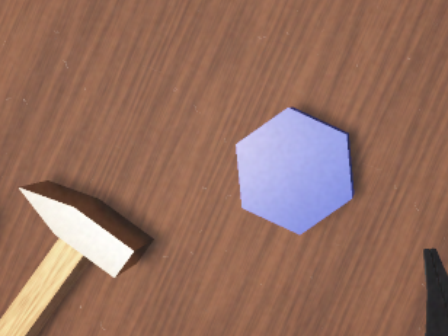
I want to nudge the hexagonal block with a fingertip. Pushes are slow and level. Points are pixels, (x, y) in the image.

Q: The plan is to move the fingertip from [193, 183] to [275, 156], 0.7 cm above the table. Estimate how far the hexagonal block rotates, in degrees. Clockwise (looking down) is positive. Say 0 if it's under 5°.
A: 13
